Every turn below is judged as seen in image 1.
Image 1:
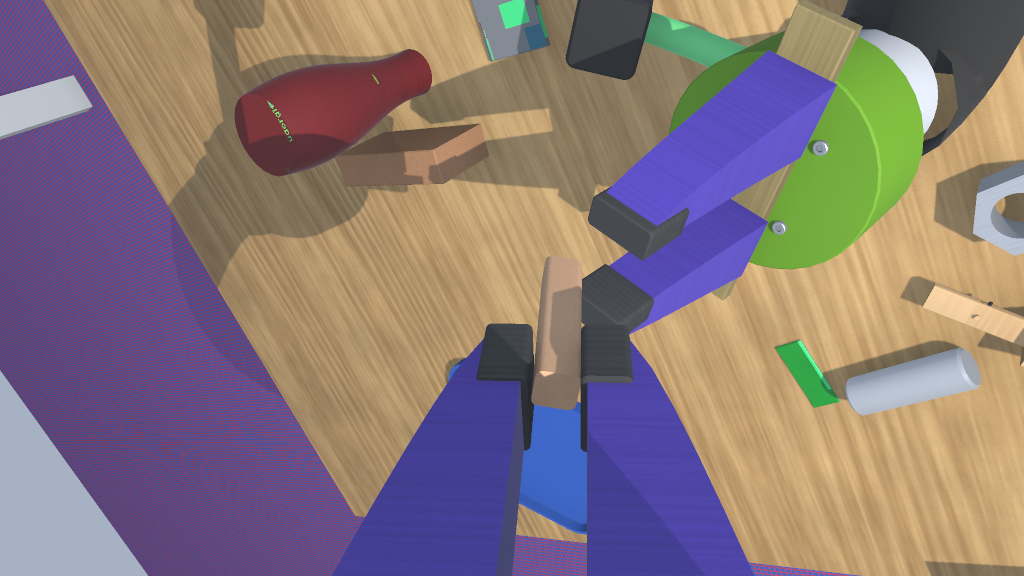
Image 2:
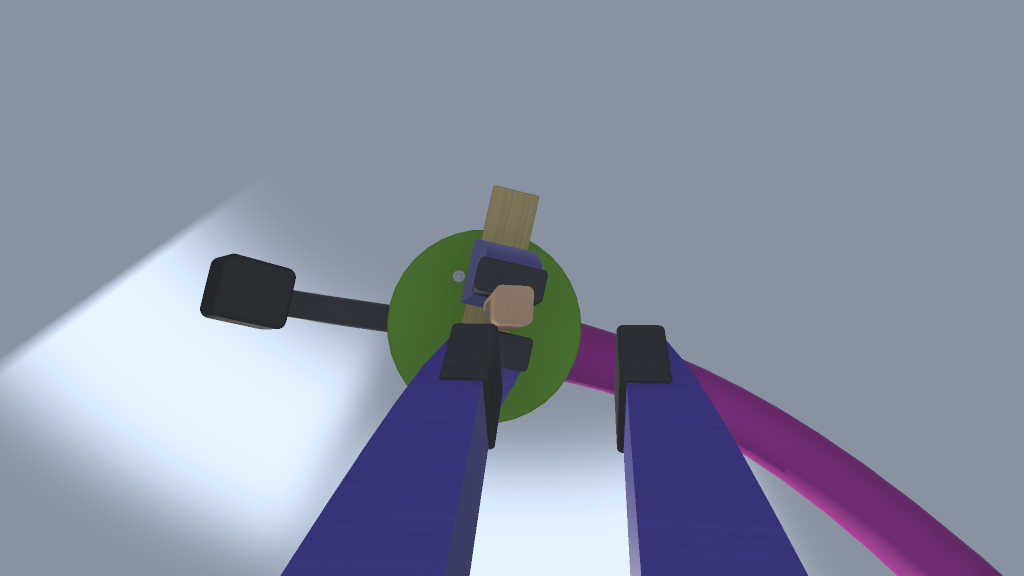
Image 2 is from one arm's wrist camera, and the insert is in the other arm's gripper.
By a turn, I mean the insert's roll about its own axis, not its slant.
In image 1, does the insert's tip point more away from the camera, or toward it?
away

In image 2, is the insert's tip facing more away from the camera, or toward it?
toward

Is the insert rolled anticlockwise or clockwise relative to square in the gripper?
clockwise
